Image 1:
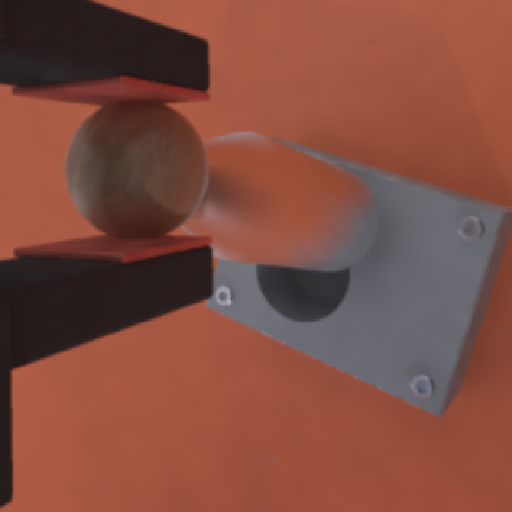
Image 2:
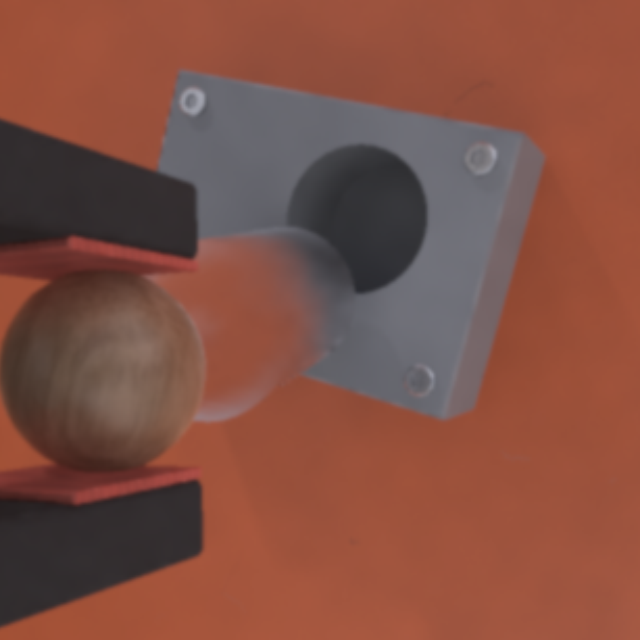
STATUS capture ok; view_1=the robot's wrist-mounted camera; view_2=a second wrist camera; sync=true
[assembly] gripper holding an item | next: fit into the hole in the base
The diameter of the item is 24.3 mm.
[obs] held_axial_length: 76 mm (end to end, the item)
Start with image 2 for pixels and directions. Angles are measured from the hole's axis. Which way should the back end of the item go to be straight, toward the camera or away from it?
Away from the camera, by 7°.
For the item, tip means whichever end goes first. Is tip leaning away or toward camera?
away
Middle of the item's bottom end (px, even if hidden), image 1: (331, 219)
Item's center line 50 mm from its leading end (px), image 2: (164, 346)
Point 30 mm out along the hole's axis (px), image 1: (243, 284)
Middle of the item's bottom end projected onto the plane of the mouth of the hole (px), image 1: (340, 218)
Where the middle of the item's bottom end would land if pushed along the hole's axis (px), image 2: (300, 298)
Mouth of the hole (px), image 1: (301, 270)
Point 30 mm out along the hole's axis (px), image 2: (285, 198)
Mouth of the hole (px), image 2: (354, 219)
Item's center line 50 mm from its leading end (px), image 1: (200, 185)
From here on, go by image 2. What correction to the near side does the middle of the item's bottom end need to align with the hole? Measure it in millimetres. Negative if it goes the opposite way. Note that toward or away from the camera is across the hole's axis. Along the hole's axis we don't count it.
+7
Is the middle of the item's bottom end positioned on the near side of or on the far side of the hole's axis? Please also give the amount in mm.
Far side, 7 mm
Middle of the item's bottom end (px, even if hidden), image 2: (287, 297)
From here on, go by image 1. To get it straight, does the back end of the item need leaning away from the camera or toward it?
Toward the camera
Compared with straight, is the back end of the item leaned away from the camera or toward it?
Away from the camera
